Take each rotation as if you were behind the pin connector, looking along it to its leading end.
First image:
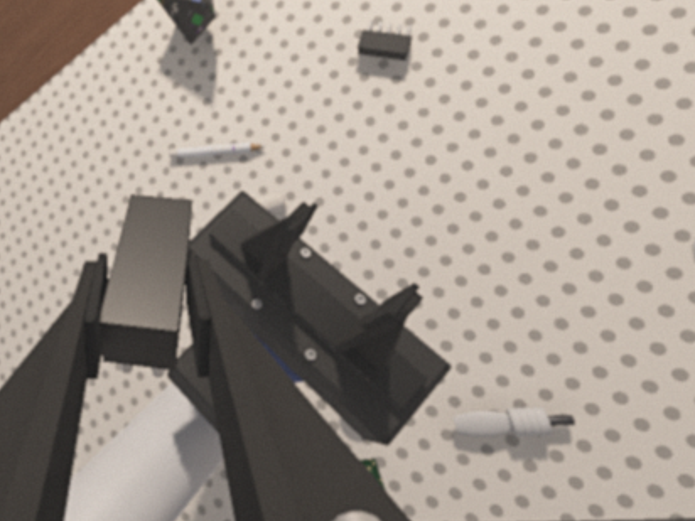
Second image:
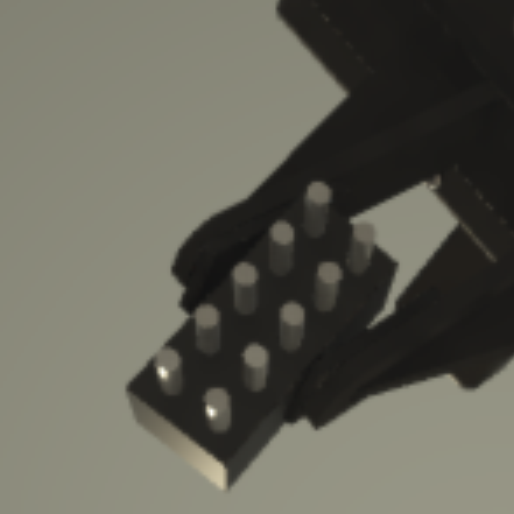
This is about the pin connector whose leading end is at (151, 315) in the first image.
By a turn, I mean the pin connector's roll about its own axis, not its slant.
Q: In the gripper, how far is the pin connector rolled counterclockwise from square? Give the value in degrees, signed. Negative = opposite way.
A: -9
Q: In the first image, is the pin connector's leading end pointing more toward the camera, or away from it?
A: Away
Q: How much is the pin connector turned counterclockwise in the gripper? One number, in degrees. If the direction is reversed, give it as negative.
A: -9
